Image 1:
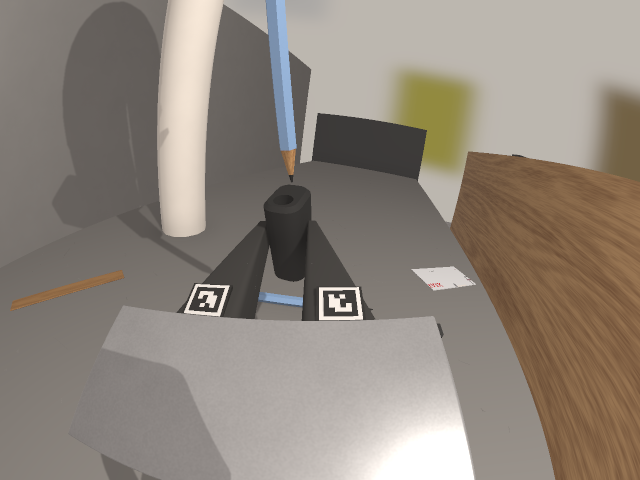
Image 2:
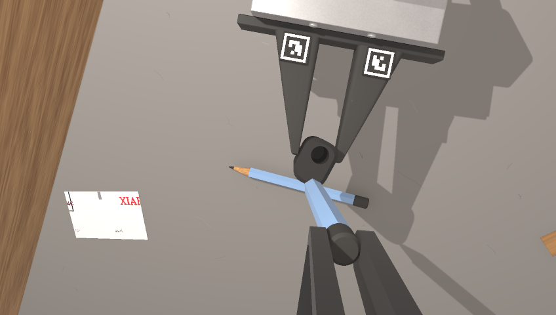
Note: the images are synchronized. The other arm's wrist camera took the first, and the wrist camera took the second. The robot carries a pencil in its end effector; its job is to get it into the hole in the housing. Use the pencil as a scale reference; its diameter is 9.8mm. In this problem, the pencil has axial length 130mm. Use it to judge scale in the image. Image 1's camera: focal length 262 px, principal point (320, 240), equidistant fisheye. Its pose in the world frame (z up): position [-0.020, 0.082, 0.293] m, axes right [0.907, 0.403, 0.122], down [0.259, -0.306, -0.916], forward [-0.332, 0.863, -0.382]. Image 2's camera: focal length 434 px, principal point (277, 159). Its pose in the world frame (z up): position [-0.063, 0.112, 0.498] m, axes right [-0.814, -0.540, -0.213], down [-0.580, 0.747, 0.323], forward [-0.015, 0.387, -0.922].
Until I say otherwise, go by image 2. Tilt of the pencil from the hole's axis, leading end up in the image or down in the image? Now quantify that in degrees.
up, 1.2°

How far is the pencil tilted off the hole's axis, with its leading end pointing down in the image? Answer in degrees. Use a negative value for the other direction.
-1.2

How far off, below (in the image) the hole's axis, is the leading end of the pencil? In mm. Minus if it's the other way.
15

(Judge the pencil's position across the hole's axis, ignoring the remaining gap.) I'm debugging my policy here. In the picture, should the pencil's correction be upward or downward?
Upward

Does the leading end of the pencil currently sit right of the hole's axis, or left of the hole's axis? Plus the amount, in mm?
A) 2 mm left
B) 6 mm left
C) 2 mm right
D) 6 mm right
B

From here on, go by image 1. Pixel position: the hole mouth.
(283, 199)

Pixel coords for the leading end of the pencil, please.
(291, 182)

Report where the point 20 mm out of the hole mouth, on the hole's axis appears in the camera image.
(279, 163)

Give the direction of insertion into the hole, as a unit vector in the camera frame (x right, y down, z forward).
[0.01, 0.78, 0.63]

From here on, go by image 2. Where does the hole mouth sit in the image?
(320, 155)

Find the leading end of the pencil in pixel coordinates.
(309, 181)

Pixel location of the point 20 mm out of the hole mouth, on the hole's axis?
(322, 157)

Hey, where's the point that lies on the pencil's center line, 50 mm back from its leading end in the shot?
(317, 197)

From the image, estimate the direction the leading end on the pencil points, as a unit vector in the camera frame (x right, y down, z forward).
[0.00, -0.10, 1.00]

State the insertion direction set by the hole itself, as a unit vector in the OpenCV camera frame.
[0.04, -0.08, 1.00]

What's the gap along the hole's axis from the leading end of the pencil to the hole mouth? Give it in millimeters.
2 mm

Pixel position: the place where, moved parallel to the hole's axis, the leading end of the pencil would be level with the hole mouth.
(309, 181)

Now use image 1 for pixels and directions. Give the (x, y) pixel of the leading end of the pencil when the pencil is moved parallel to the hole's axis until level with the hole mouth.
(292, 185)

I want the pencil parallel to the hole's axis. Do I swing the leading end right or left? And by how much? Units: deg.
left, 2.1°

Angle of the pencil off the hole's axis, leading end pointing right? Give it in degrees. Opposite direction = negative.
2.1
